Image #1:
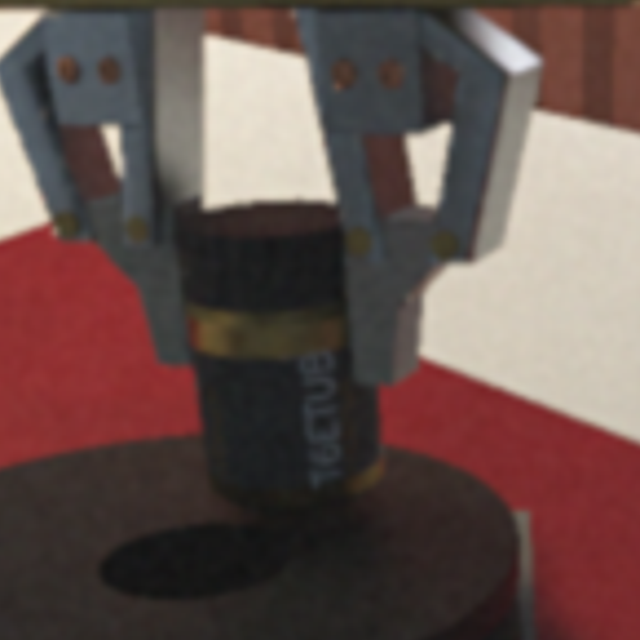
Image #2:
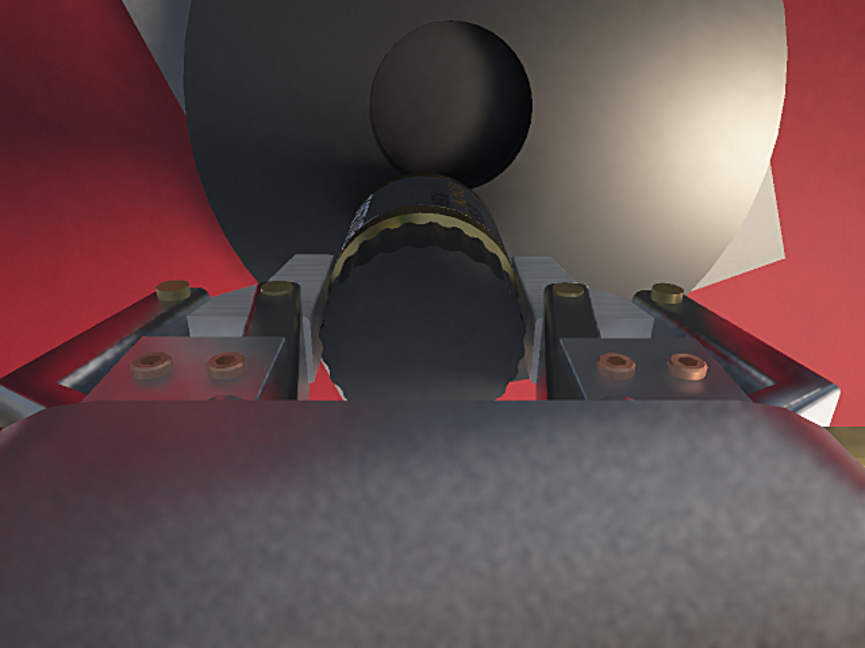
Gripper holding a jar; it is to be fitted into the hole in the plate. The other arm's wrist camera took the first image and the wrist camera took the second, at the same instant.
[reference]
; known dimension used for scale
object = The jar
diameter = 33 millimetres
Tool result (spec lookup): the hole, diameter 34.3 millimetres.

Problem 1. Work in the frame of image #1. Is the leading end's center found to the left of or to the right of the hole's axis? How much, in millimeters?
20 mm right
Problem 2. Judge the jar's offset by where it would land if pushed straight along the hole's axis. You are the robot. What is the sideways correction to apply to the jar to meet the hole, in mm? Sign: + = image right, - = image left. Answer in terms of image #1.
-20 mm
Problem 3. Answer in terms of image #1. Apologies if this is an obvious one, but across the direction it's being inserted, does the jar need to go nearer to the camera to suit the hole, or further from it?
nearer
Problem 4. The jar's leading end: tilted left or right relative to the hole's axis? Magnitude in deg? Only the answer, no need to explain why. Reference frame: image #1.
0°
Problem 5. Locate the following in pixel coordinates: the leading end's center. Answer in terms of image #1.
(298, 484)
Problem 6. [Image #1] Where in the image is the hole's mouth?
(196, 559)
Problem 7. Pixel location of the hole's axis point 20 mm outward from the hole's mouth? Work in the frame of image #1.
(179, 448)
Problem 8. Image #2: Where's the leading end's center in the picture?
(423, 245)
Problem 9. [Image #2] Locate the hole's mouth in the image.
(451, 111)
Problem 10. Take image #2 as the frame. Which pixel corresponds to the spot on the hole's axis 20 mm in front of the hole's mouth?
(455, 123)
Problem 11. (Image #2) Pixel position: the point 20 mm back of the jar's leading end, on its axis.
(423, 278)
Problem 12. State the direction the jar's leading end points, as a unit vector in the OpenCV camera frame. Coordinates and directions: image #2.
[-0.03, -0.42, 0.91]
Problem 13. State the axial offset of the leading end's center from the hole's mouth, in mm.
4
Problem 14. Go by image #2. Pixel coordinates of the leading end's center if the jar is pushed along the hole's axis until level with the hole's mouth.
(423, 239)
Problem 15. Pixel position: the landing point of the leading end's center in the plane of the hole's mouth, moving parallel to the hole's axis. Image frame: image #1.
(300, 507)
